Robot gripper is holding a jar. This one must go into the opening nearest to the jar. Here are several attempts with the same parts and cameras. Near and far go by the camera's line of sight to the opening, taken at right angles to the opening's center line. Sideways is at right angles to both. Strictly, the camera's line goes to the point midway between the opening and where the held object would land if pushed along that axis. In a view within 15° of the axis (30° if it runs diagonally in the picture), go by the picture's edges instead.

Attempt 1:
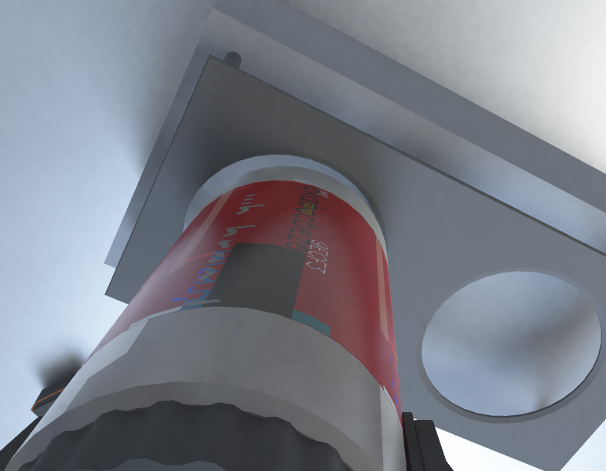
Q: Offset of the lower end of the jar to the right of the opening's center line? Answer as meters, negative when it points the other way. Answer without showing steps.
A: 0.0027
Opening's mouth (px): (282, 248)
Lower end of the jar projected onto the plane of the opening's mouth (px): (290, 248)
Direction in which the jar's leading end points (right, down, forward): [-0.03, -0.31, 0.95]
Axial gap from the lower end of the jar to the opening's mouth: 0.0078 m

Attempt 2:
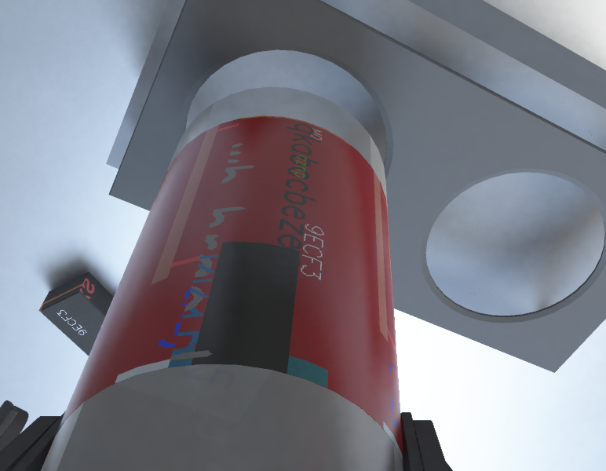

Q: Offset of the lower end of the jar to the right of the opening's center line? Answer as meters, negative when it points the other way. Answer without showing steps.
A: 0.0000
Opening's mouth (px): (286, 147)
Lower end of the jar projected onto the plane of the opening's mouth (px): (286, 147)
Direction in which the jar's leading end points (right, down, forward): [-0.03, -0.57, 0.82]
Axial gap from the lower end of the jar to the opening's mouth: 0.0201 m

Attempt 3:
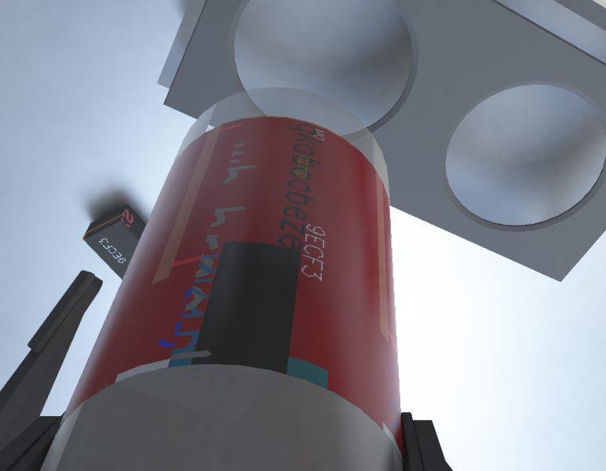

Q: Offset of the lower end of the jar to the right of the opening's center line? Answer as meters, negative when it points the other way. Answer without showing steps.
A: -0.0073
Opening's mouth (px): (323, 59)
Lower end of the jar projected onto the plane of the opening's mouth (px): (298, 91)
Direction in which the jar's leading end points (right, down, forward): [-0.02, -0.57, 0.82]
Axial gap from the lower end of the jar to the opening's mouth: 0.0617 m

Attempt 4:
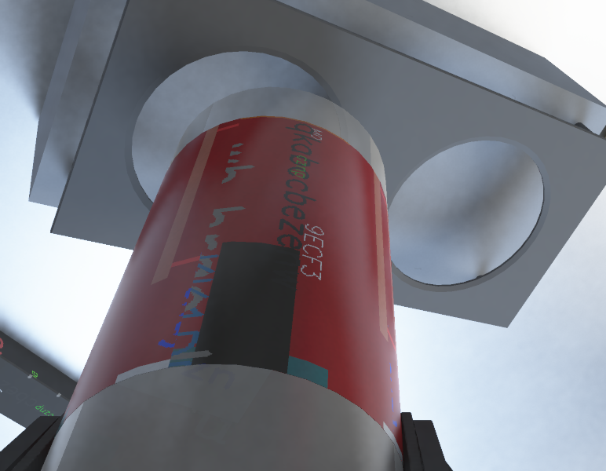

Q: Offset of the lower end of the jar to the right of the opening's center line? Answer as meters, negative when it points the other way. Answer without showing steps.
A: 0.0078
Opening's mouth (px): (241, 152)
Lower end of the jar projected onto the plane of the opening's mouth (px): (270, 154)
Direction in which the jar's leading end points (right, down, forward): [-0.03, -0.57, 0.82]
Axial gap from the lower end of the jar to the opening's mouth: 0.0160 m

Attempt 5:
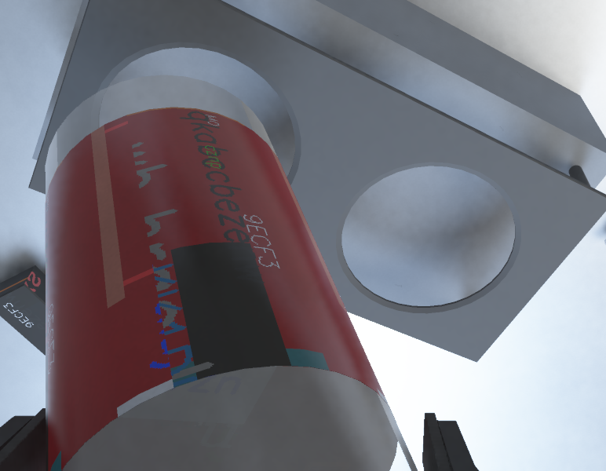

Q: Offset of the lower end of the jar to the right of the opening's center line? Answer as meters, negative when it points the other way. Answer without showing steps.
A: -0.0054
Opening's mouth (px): (197, 142)
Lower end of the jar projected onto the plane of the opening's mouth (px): (188, 117)
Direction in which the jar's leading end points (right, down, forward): [-0.34, -0.59, 0.73]
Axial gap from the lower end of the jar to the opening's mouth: 0.0338 m

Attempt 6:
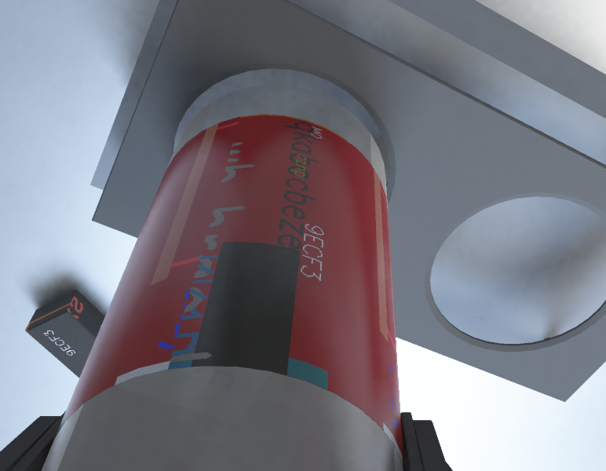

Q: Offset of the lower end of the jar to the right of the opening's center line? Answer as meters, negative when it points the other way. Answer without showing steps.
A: 0.0002
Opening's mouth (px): (281, 171)
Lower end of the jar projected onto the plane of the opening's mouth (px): (282, 173)
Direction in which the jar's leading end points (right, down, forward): [-0.03, -0.58, 0.81]
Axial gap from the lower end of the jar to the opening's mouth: 0.0029 m

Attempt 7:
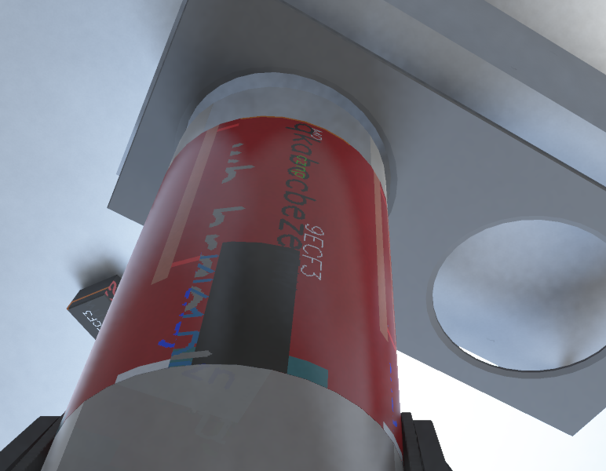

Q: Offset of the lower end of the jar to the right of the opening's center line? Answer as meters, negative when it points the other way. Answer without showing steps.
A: -0.0001
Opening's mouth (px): (284, 174)
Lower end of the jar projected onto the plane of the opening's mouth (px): (284, 173)
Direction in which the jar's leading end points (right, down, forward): [-0.03, -0.57, 0.82]
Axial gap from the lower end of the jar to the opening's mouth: 0.0046 m

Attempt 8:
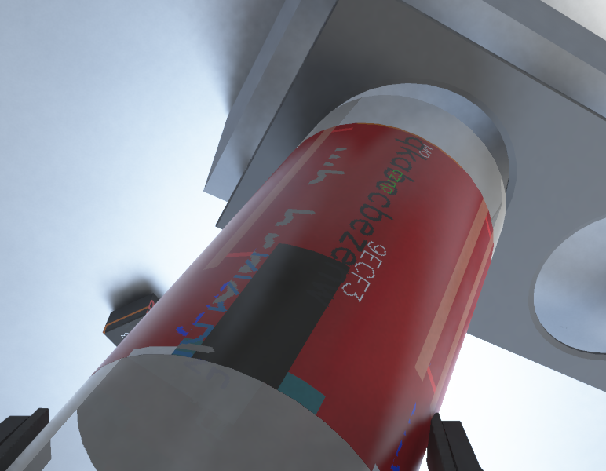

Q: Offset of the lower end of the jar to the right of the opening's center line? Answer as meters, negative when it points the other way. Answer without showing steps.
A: -0.0014
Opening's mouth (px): (405, 182)
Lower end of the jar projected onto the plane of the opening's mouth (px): (399, 171)
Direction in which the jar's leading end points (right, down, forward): [0.31, -0.54, 0.78]
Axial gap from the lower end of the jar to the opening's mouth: 0.0108 m
